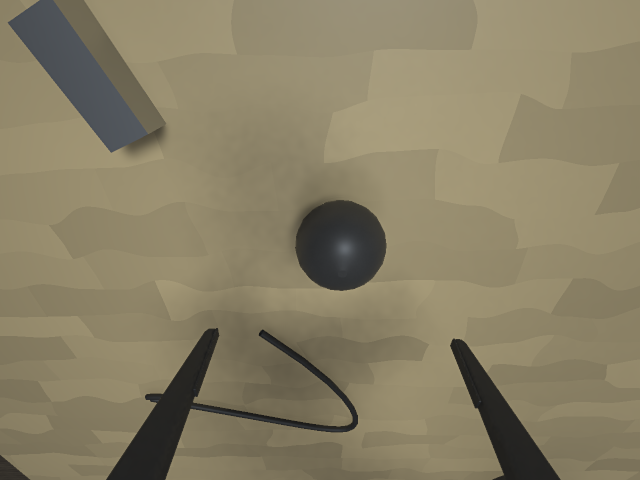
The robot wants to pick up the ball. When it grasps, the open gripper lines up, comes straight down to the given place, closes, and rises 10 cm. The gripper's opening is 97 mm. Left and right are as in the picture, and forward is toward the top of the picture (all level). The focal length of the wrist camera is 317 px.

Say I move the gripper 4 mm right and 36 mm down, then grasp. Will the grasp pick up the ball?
No
